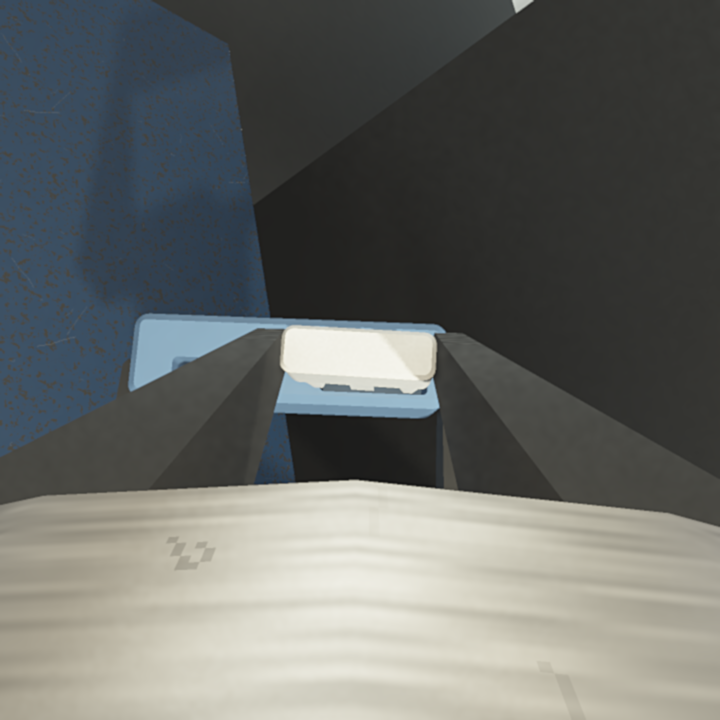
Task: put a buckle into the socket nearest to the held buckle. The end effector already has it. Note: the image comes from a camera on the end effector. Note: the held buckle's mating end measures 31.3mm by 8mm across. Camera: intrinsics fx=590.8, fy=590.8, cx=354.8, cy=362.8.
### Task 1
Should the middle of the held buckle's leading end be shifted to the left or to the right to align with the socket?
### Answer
Right
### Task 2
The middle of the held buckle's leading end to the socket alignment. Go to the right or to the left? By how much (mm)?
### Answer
3.1 mm right
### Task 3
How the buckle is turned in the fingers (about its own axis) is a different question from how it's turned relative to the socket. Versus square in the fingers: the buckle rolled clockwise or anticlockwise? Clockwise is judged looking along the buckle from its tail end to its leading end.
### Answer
Clockwise
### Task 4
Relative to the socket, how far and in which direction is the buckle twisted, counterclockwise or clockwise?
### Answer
It's twisted 2° clockwise.
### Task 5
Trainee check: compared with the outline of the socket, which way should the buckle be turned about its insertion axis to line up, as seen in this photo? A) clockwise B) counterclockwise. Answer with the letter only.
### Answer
B
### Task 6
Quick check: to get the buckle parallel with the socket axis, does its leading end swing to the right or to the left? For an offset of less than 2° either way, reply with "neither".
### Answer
Left
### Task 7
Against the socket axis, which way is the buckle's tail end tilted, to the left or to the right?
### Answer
Left
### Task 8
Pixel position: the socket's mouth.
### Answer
(373, 378)
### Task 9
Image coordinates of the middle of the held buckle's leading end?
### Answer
(363, 376)
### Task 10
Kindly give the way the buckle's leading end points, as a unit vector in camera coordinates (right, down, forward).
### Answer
[0.06, 0.19, 0.98]
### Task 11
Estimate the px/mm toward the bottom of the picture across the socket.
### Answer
3.3
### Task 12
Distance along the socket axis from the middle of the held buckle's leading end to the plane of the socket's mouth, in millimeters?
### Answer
Unclear when looking along the axis: about 0 to 18 mm. A look from the side would settle it.
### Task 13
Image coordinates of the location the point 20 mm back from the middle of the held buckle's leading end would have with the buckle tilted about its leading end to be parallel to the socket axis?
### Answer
(364, 362)
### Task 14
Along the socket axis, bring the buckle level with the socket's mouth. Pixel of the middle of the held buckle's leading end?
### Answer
(363, 381)
